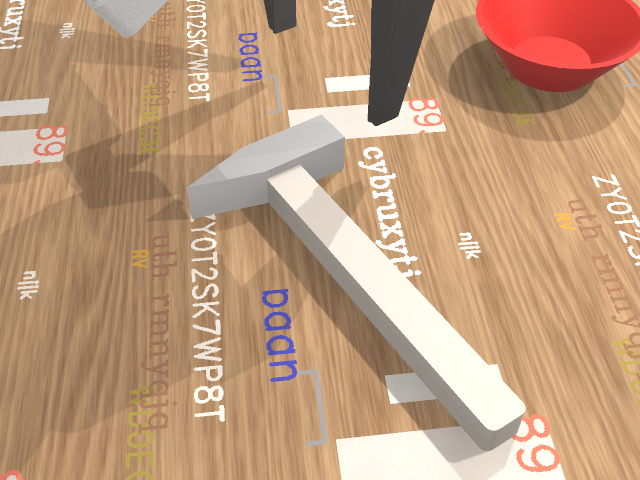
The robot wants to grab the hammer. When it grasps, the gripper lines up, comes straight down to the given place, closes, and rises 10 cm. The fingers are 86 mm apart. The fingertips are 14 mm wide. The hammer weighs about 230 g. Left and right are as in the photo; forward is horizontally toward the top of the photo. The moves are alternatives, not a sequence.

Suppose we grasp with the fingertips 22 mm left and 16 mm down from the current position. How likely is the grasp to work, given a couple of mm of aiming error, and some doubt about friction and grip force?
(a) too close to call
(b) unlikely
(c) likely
b

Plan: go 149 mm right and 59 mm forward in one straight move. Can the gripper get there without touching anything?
No

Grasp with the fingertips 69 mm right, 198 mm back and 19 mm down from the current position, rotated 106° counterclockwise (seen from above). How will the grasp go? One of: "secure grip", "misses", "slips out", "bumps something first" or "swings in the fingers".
slips out

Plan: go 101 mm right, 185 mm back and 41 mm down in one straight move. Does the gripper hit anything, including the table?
Yes

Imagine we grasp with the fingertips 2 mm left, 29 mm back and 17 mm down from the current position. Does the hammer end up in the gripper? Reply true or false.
true

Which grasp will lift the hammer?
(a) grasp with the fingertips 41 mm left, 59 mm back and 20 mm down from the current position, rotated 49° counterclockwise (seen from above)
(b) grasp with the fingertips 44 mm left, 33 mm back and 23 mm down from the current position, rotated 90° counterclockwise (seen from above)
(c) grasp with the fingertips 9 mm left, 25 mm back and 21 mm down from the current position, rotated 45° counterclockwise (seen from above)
(a)

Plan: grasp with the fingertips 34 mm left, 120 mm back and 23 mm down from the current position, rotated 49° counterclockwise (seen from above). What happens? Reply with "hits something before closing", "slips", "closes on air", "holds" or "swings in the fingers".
hits something before closing

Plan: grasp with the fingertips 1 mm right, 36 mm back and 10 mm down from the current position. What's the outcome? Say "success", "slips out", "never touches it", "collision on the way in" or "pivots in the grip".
success

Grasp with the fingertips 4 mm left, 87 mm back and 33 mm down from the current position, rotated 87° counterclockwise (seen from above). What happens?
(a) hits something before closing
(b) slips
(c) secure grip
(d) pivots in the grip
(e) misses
a

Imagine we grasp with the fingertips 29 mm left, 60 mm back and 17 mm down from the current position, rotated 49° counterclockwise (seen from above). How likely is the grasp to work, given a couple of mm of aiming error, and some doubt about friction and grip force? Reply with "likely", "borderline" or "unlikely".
likely
